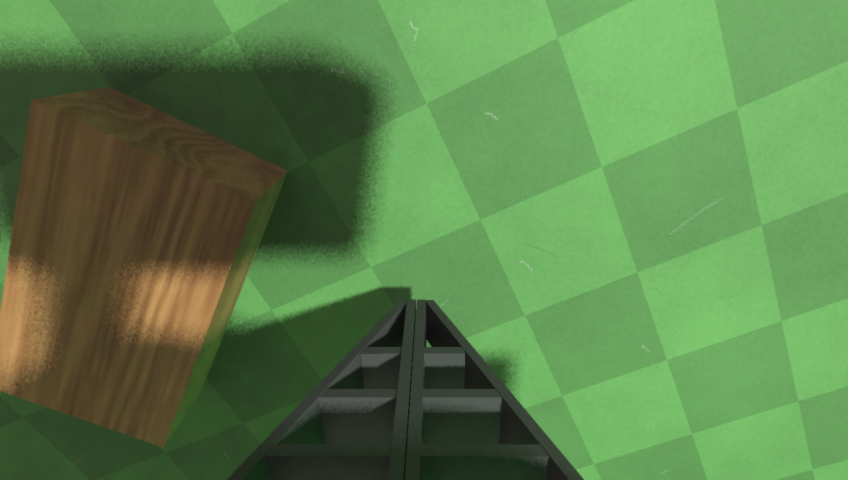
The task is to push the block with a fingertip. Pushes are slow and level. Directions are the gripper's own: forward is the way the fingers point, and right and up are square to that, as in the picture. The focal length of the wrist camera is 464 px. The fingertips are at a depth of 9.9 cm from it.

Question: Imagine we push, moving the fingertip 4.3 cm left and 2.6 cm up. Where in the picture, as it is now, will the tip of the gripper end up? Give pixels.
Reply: (193, 206)

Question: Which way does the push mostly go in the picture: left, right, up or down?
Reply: left

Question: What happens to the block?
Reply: It slides, and turns counterclockwise by about 25° (seen from above).
